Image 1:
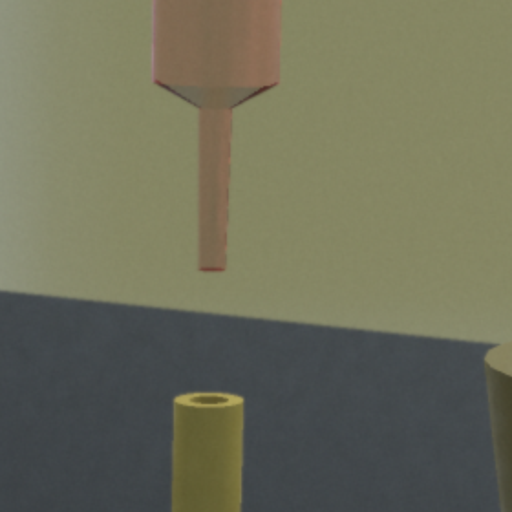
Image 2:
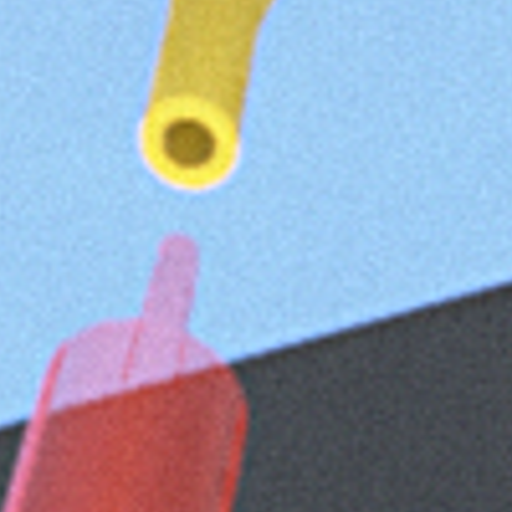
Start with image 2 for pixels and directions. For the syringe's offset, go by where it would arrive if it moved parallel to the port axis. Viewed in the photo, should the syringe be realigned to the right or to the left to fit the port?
Left

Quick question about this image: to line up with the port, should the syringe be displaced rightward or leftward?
It should be displaced leftward.

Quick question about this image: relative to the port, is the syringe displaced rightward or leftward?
It's displaced rightward.
